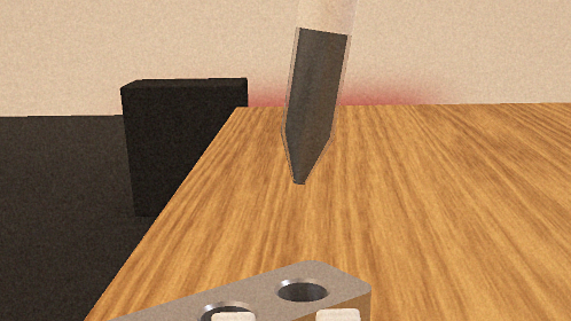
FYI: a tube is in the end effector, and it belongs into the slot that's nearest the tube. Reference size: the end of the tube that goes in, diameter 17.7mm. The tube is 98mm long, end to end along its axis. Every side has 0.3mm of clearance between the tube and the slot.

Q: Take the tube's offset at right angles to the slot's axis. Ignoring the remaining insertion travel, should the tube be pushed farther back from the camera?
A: Yes.
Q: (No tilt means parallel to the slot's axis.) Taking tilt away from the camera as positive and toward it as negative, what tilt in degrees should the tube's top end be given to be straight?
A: -2°
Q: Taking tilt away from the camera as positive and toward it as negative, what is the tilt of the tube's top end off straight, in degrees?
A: +2°
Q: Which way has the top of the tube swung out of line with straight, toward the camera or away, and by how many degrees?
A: Away from the camera, 2°
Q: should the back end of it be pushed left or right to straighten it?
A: left
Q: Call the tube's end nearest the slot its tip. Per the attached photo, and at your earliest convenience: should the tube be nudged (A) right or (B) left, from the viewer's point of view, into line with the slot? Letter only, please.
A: A
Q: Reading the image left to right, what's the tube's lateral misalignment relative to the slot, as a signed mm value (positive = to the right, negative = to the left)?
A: -1.0 mm
